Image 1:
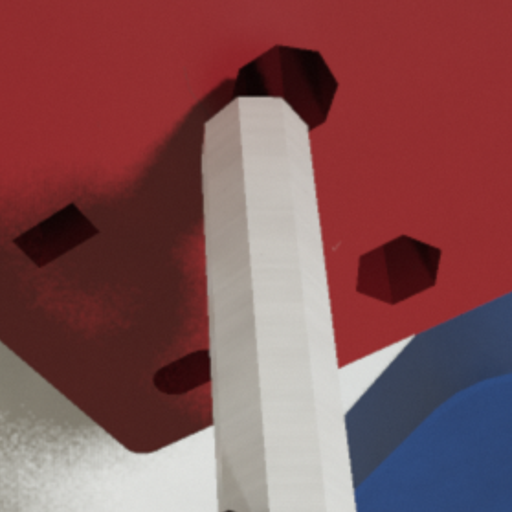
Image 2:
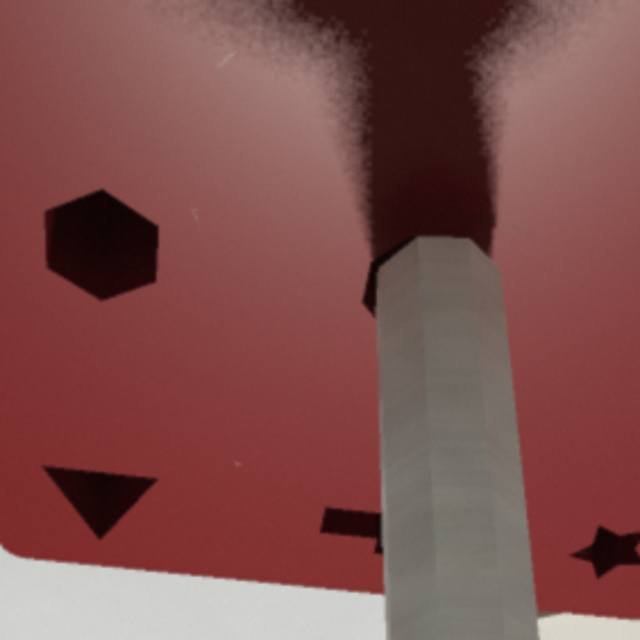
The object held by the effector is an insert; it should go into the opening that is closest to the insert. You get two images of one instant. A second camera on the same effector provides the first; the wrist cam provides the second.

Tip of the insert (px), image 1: (253, 143)
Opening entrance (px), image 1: (283, 96)
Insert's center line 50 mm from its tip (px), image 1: (276, 417)
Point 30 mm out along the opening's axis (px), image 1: (299, 241)
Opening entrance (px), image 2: (423, 290)
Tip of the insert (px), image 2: (437, 291)
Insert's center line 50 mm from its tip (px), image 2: (459, 625)
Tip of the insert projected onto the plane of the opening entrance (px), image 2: (434, 254)
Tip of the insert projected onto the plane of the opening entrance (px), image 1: (250, 113)

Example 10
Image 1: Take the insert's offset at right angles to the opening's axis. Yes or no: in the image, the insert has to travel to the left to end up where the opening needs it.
No

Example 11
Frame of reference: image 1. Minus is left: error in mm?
-4.8 mm

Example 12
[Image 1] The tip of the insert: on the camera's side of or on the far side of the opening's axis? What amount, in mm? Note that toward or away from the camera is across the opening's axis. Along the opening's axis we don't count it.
Far side, 1.9 mm

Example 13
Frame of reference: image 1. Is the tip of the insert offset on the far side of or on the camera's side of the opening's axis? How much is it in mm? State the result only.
Far side, 1.9 mm
